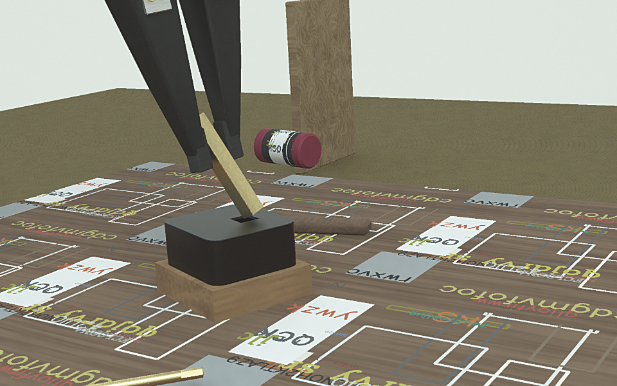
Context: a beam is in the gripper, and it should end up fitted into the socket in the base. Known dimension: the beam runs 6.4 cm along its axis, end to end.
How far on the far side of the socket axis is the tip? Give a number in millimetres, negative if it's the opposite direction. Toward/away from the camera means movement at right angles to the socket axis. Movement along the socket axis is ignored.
-0.9
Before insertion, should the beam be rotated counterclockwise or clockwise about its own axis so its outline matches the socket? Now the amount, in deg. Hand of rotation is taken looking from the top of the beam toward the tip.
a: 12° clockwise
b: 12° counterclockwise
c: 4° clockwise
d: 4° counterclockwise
a
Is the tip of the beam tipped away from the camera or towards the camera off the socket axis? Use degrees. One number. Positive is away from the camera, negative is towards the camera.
-7
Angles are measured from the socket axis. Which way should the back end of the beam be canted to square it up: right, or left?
It should be canted right.
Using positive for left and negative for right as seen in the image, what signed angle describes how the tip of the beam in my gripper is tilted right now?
-28°
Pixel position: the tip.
(253, 212)
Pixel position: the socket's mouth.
(244, 218)
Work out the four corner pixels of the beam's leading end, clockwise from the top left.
(243, 219), (254, 210), (264, 206), (253, 214)
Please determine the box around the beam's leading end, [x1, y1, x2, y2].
[243, 206, 264, 219]
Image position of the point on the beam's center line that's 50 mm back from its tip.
(206, 138)
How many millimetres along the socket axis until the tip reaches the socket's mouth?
3.3 mm
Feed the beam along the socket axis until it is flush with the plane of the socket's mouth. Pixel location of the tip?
(254, 218)
